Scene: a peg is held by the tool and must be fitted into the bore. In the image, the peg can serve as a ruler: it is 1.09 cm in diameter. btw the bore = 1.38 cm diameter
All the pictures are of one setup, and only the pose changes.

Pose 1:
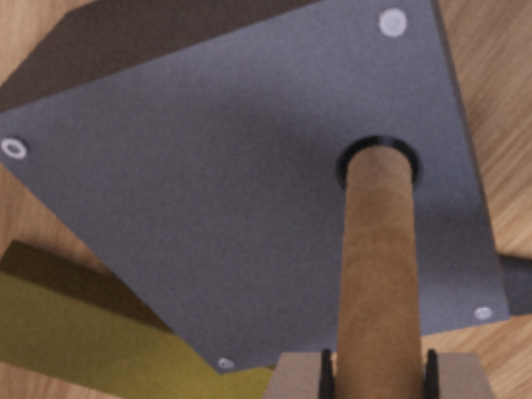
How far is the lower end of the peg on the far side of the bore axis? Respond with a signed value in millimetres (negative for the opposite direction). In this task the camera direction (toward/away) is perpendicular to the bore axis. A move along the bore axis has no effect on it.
0.0
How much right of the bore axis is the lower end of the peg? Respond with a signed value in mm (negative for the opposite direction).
0.0
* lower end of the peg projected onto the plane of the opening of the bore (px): (379, 171)
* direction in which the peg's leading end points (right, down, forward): [0.00, -0.74, 0.67]

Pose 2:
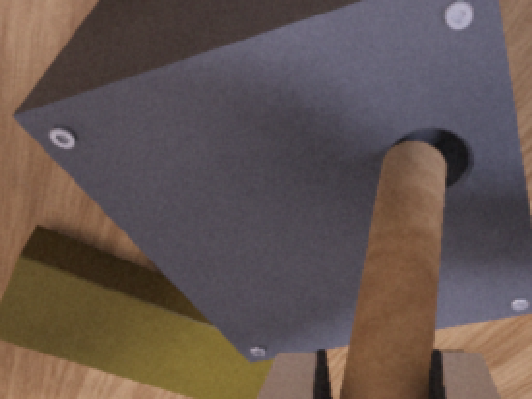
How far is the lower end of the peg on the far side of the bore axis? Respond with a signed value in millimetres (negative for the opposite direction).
-0.3
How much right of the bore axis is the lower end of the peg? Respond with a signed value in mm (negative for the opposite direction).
-2.6
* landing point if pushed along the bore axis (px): (413, 164)
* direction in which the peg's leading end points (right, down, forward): [0.12, -0.75, 0.65]

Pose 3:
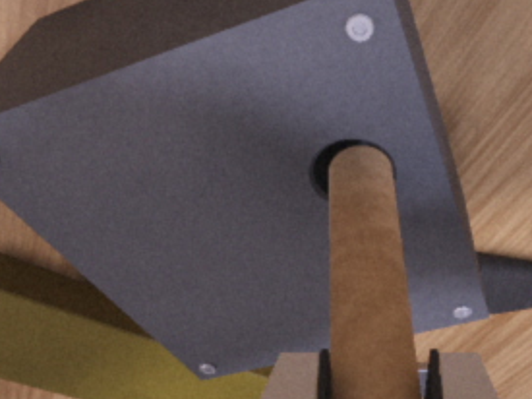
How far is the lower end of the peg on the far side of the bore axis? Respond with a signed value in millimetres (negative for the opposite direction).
-0.9
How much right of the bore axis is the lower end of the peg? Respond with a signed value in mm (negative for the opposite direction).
1.3
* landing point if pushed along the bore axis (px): (360, 171)
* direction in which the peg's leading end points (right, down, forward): [-0.07, -0.74, 0.67]

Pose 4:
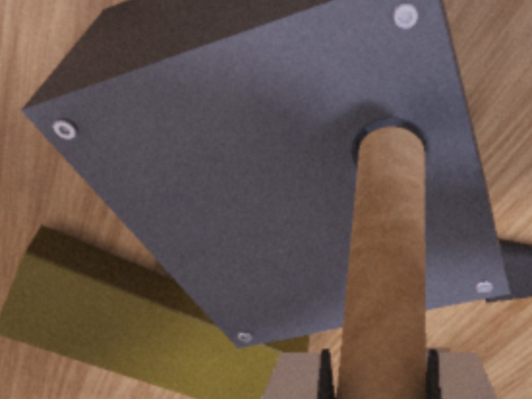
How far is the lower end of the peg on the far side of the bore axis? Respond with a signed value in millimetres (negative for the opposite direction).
-8.0
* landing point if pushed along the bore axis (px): (390, 115)
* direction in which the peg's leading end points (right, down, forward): [0.04, -0.80, 0.60]

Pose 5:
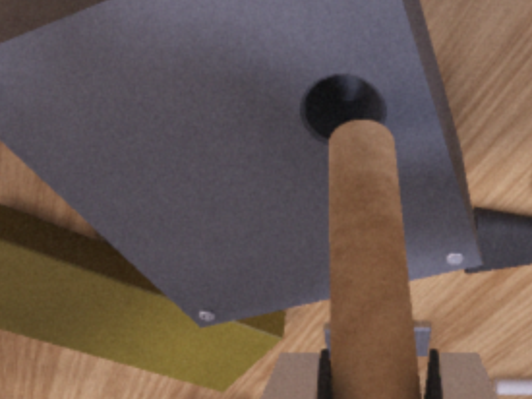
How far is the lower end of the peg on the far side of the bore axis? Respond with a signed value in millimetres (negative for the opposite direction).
-0.2
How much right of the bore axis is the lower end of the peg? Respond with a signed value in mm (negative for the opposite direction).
3.2
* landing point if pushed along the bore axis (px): (361, 113)
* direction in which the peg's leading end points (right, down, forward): [-0.06, -0.82, 0.57]

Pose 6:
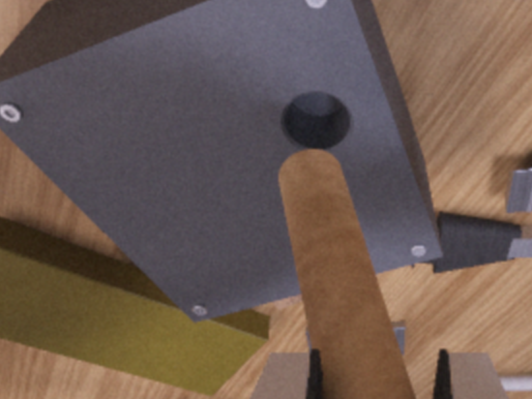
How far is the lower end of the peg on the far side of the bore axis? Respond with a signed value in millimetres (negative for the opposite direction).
-6.1
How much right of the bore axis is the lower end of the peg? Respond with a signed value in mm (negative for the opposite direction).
-1.0
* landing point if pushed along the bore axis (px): (313, 97)
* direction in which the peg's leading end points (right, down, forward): [-0.24, -0.72, 0.65]
